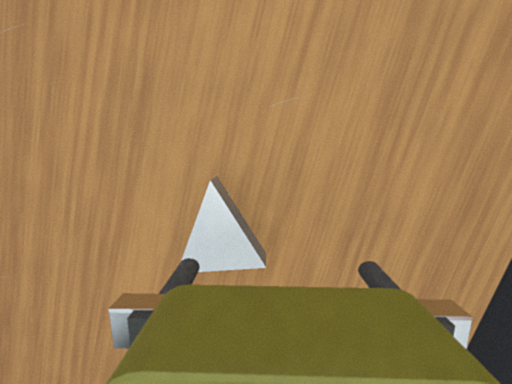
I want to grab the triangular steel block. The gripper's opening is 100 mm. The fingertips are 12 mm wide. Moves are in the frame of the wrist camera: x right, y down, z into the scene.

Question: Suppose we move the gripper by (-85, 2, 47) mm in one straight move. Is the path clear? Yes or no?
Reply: No

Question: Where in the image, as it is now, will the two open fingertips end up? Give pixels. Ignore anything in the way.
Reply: (110, 251) and (230, 253)

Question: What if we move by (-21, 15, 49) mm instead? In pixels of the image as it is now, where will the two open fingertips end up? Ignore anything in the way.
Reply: (188, 266) and (307, 268)

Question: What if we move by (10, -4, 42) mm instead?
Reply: (223, 246) and (348, 248)

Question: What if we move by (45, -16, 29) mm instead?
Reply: (267, 233) and (401, 235)
